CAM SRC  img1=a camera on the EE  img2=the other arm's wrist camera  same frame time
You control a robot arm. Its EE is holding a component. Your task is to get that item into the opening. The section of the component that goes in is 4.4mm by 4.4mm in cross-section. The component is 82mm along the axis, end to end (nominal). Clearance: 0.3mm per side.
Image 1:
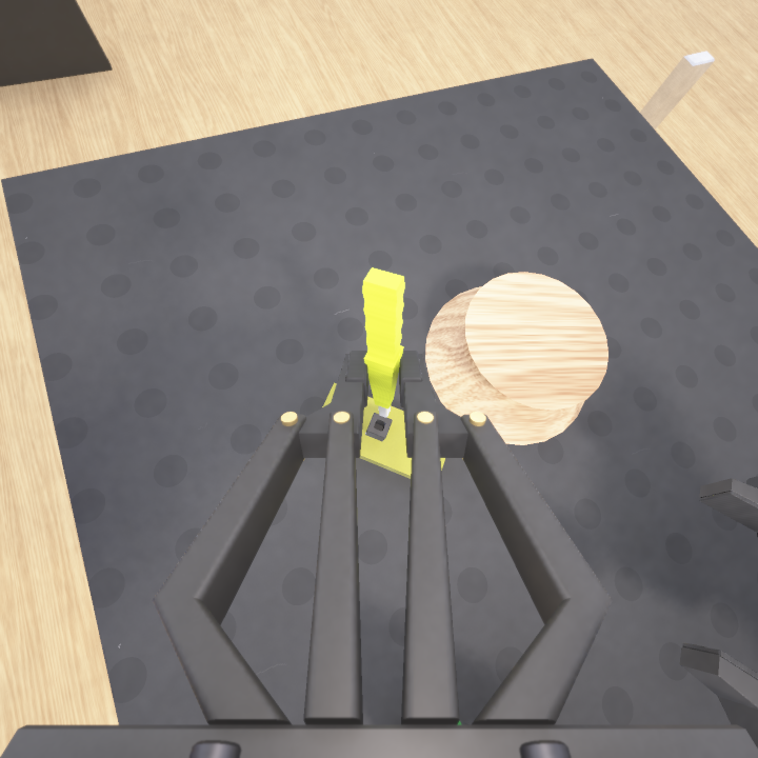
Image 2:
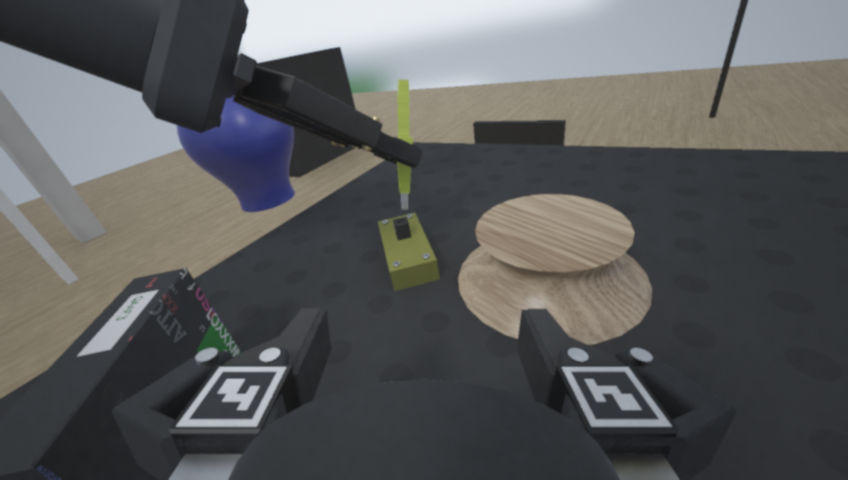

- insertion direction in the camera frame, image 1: [-0.12, 0.31, 0.94]
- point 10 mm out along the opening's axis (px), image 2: (397, 208)
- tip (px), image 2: (404, 208)
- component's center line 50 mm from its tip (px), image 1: (384, 348)
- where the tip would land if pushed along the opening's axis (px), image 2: (406, 219)
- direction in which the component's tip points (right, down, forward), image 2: [0.00, 0.95, 0.31]

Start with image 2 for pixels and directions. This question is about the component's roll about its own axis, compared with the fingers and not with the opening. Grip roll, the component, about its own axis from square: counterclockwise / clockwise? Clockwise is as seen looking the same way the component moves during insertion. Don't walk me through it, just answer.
clockwise

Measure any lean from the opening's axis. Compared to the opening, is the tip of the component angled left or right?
Left.
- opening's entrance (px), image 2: (400, 221)

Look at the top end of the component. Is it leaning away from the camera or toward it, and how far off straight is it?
Away from the camera, 13 degrees
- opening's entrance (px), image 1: (379, 425)
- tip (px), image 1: (384, 412)
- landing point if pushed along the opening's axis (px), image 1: (382, 416)
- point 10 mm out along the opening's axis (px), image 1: (381, 421)
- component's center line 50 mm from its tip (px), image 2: (403, 133)

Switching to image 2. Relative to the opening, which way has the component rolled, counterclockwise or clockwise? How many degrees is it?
Unclear from this view: somewhere between 23 degrees clockwise and 5 degrees counterclockwise. A closer look or another angle would help.

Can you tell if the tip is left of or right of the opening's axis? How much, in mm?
right, 5 mm

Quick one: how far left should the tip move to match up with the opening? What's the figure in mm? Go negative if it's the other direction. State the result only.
5
